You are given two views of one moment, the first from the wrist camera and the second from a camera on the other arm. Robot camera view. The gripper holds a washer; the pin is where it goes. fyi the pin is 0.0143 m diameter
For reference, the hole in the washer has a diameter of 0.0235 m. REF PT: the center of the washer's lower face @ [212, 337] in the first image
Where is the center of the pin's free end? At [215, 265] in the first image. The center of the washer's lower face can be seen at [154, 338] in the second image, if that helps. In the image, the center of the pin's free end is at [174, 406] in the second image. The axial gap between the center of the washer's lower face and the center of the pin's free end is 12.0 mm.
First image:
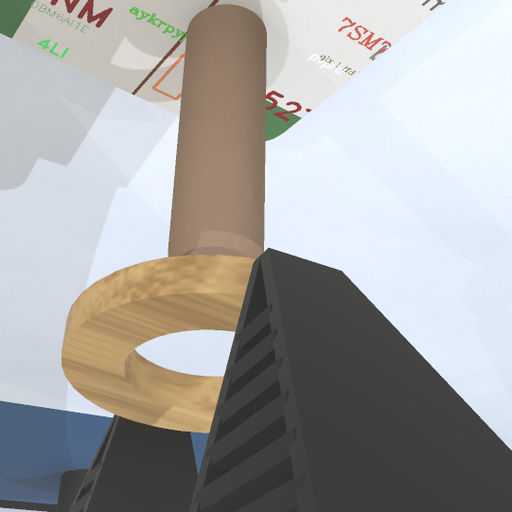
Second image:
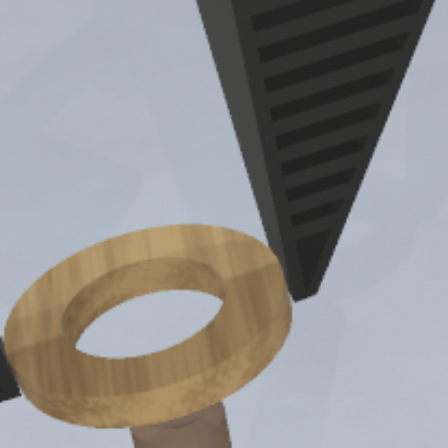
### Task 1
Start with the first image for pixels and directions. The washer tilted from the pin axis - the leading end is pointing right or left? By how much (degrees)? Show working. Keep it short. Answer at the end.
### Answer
Leading end at [212, 337]
10 mm back along its center line: [210, 404]
If it were straight, that would be at [208, 407]
The difference has a component of 1.9 px right
At about 7.63 px/mm, that's 1.9 / 7.63 = 0.2 mm
Its back end leans asin(0.2 / 10) = 1° that way, so its leading end points left
=> 1 degree left

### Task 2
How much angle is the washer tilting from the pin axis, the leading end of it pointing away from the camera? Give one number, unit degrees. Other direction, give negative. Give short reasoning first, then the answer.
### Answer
If it were straight, the washer would be seen about 66° from end-on
It's seen about 61° from end-on
Its back end leans 66 - 61 = 5° closer to the camera, so its leading end points farther from the camera
=> +5

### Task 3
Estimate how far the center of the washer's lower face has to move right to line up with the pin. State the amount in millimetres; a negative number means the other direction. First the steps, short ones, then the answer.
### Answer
Leading end at [212, 337], pin at [215, 265]
Gap along the axis ≈ 12.0 mm
Pushed straight on, it lands at [215, 262]
Its miss has a component of 0.3 px right
Scale that way ≈ 6.81 px/mm
Offset = 0.3 / 6.81 = 0.0 mm
=> 0.0

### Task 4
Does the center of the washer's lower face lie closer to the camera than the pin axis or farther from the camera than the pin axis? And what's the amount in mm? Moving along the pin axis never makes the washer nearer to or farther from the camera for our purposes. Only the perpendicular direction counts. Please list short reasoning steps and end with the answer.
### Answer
The first image: leading end at [212, 337], pin at [215, 265]
The second image: leading end at [154, 338], pin at [174, 406]
Let g be the gap along the axis, d the offset away from the first image's camera, and s the offset to the right in the first image
s ≈ 0.0 mm
In the first image it looks 10.0 mm out along the axis: 0.87 g + 0.49 d = 10.0
In the second image it looks -0.9 mm across the axis (right is positive): 0.85 d - 0.52 s = -0.9
Solving: g = 12.1 mm, d = -1.1 mm
=> 1.1 mm closer
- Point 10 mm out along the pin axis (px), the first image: [212, 327]
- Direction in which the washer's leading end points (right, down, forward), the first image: [0.04, -0.80, 0.59]
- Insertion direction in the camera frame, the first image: [0.06, -0.86, 0.51]
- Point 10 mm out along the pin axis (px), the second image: [162, 348]
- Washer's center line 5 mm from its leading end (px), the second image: [144, 309]
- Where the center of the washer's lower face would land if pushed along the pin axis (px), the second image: [169, 409]

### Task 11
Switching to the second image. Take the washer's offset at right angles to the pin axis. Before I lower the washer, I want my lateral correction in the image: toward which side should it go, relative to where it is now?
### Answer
The right.

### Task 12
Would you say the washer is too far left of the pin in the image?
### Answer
Yes

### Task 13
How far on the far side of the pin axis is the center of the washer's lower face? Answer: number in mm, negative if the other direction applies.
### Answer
-0.5
